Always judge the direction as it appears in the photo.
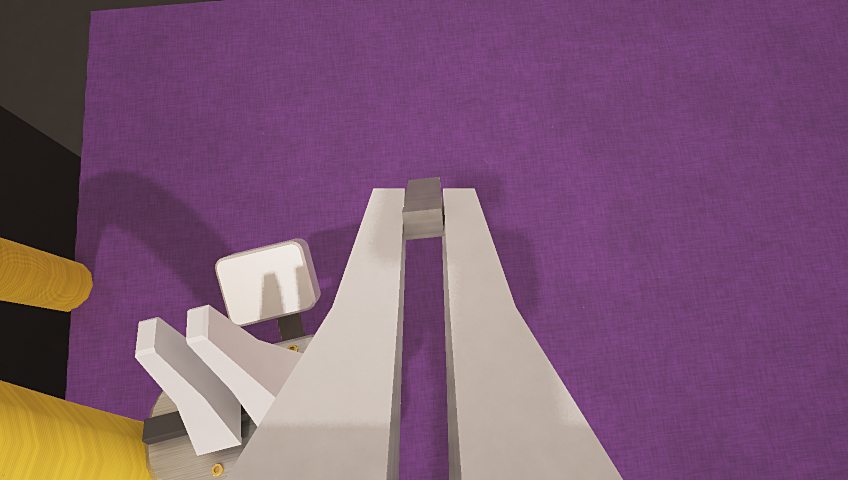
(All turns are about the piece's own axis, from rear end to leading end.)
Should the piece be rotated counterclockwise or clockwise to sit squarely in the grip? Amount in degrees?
clockwise, 6 deg
